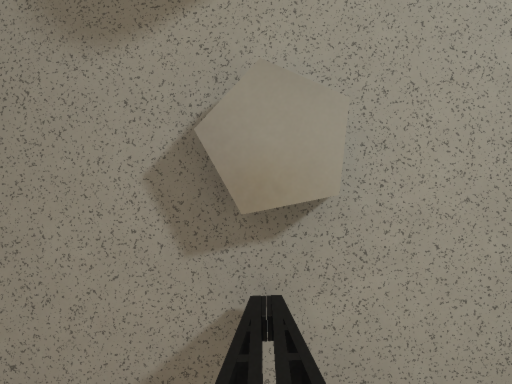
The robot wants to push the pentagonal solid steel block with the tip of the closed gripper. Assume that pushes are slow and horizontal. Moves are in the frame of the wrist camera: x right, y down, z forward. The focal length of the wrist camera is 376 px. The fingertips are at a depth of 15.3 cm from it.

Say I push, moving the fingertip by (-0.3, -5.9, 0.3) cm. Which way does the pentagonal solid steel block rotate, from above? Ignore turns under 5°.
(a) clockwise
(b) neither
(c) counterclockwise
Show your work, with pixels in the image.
The push goes from (266, 307) to (259, 162).
In the image, it goes mostly up.
The center of mass is at (275, 142).
The push's line passes left of the center of mass.
Pushing up, left of the center of mass, turns it clockwise.
Answer: a

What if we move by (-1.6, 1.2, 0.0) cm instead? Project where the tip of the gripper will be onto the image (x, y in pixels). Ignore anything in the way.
(225, 337)
